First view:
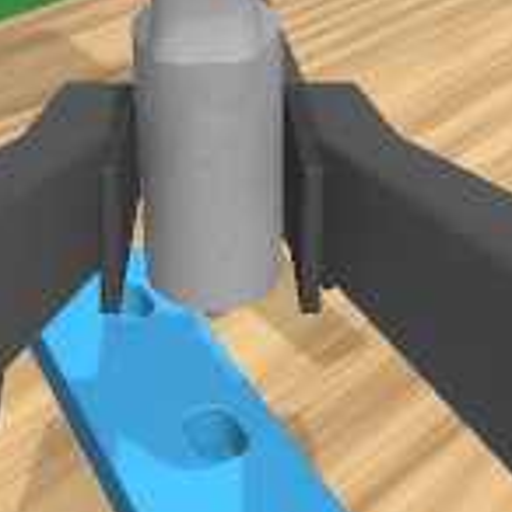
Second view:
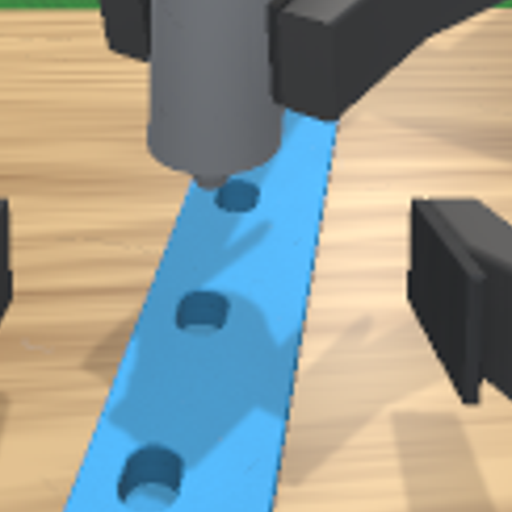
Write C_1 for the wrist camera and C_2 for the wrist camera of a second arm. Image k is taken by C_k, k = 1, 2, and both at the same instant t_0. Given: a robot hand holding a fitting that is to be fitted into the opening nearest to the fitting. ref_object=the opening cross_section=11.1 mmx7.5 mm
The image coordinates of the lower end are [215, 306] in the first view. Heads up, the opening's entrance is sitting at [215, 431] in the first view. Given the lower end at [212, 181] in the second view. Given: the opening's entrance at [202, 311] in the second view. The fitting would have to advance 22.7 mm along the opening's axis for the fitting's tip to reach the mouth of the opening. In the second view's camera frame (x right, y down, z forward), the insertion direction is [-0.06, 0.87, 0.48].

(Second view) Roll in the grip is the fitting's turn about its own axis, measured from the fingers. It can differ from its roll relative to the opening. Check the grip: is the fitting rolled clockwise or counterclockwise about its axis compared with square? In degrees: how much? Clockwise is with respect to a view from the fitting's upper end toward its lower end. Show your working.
Across its lower end, its midline runs from [202, 177] to [222, 185]
Square in the fingers, that would run from [202, 177] to [222, 185]
So it's rolled about 0°
So: 0°

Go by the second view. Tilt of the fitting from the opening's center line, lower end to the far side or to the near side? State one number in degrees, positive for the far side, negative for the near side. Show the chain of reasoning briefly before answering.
If it were straight, the fitting would be seen about 59° from end-on
It's seen about 59° from end-on
Its upper end leans 59 - 59 = 0°
So: 0

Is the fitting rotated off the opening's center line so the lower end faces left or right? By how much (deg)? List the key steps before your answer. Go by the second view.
Lower end at [212, 181]
20 mm back along its center line: [220, 57]
If it were straight, that would be at [220, 57]
The difference has a component of 0.0 px left
At about 7.34 px/mm, that's 0.0 / 7.34 = 0.0 mm
Its upper end leans asin(0.0 / 20) = 0° that way
So: 0°

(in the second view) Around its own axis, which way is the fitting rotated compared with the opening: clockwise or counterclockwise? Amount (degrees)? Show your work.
Across its lower end, its midline runs from [202, 177] to [222, 185]
Matched to the opening, that would run from [200, 180] to [223, 183]
So it's rolled about 25° clockwise
So: 25° clockwise

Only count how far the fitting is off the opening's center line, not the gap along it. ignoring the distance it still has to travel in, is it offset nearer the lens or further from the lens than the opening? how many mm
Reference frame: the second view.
further from the lens, 1.5 mm

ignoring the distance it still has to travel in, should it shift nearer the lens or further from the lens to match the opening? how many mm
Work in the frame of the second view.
nearer the lens, 1.5 mm
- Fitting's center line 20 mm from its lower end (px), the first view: [211, 177]
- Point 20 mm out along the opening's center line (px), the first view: [211, 316]
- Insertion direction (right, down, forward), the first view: [0.03, 0.92, 0.39]
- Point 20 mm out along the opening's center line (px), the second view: [209, 202]
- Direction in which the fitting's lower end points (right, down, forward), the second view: [-0.06, 0.87, 0.48]
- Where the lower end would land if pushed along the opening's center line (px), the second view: [204, 305]
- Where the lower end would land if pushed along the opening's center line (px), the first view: [219, 438]

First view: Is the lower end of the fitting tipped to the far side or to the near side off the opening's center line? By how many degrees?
0°
